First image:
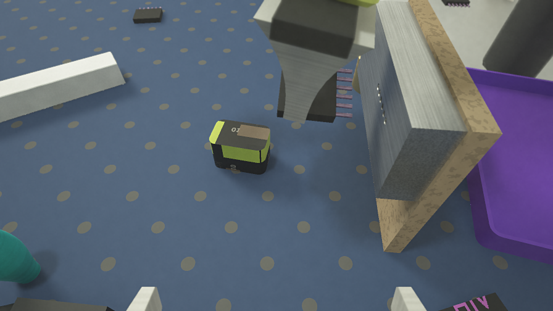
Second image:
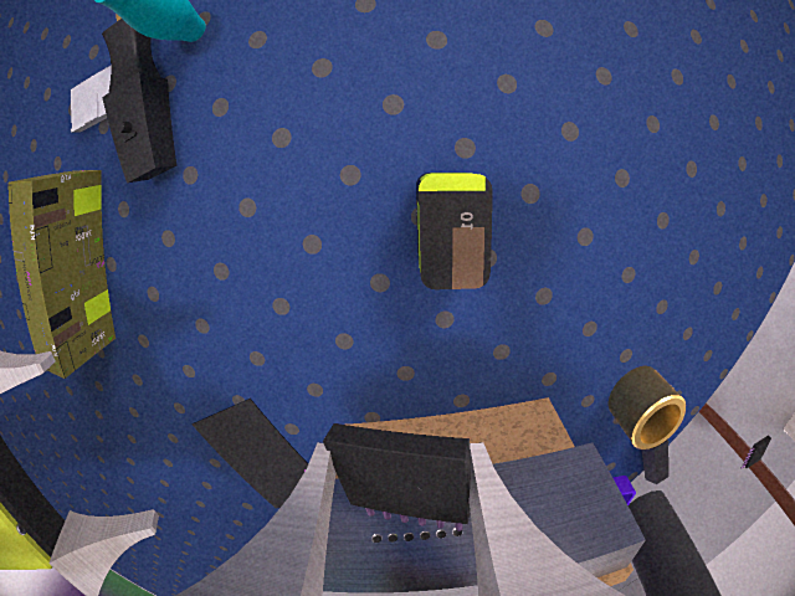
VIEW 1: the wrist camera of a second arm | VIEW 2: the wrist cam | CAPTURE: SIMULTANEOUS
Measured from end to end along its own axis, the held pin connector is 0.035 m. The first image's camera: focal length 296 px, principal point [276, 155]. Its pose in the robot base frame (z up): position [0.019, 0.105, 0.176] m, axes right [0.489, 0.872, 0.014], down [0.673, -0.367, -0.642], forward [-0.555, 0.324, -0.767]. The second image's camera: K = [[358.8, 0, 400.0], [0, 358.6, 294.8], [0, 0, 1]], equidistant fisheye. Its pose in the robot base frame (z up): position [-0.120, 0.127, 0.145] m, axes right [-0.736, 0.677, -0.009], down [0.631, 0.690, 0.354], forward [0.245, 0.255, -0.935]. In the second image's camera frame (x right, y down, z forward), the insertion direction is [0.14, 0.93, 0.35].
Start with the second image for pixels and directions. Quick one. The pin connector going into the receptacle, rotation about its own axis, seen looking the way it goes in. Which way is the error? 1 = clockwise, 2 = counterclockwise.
1
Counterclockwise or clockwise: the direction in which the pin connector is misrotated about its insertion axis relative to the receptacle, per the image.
clockwise
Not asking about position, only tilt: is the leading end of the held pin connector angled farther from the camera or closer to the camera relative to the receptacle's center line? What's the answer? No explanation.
farther
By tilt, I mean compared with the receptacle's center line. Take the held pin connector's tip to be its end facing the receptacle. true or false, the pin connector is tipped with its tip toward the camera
false
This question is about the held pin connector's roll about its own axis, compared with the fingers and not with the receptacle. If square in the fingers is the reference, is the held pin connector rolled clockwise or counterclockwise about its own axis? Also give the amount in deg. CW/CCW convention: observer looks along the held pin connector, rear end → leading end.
clockwise, 17°
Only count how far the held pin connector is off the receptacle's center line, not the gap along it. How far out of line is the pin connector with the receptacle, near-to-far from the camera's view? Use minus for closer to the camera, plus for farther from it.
-4.0 mm
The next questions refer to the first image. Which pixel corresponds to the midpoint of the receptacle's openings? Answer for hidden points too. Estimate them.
[381, 102]
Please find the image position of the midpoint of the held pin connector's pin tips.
[351, 93]
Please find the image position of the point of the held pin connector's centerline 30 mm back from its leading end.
[289, 86]
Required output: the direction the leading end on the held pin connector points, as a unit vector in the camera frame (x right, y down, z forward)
[0.99, 0.11, 0.00]
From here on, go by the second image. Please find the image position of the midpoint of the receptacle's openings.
[416, 536]
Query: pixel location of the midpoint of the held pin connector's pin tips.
[413, 521]
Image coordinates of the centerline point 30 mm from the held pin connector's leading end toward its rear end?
[396, 455]
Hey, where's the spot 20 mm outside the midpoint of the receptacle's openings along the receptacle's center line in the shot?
[408, 501]
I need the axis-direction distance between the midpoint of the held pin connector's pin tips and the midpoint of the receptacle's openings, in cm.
1.52 cm
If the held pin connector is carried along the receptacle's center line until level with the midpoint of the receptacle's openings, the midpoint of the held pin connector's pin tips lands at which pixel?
[419, 546]
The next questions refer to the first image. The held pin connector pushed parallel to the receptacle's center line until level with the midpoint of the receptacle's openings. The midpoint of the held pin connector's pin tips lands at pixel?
[383, 95]
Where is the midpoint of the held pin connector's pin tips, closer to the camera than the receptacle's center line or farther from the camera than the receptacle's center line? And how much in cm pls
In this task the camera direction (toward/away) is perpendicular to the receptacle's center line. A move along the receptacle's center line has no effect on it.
closer, 0.18 cm
